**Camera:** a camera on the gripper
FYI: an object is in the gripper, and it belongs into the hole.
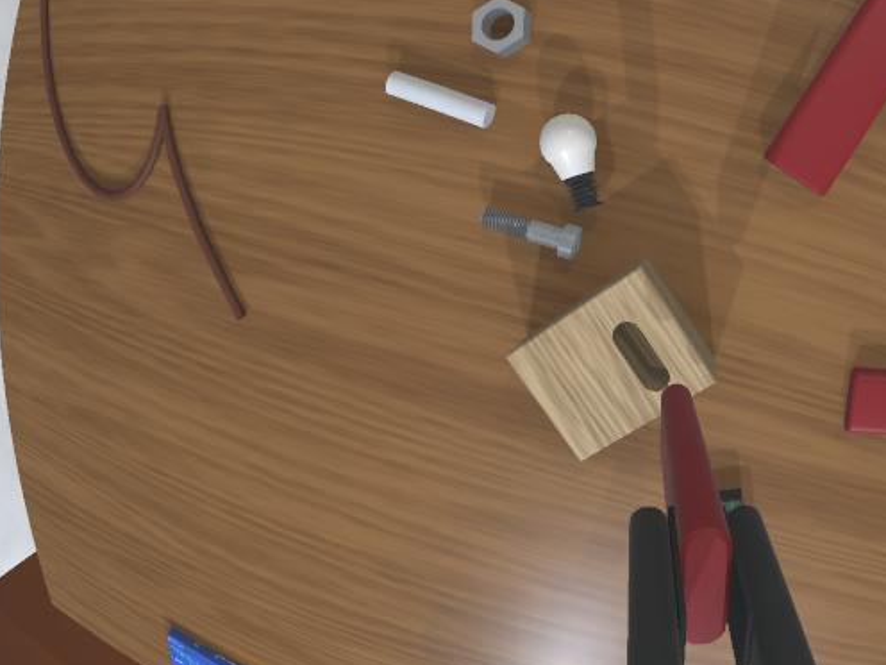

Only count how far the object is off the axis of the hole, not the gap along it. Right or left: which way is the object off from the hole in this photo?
It's off to the right.
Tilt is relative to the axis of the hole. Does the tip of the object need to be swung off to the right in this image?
Yes.
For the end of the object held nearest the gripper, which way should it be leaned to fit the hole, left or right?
left
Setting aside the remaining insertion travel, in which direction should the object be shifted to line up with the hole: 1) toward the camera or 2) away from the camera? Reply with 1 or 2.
1
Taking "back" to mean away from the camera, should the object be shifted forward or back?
forward
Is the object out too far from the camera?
Yes
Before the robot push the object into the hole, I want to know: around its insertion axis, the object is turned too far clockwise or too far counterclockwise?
Too far clockwise
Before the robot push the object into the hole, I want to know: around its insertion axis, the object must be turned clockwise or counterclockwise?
Counterclockwise
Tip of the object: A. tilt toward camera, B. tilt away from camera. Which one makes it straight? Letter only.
A
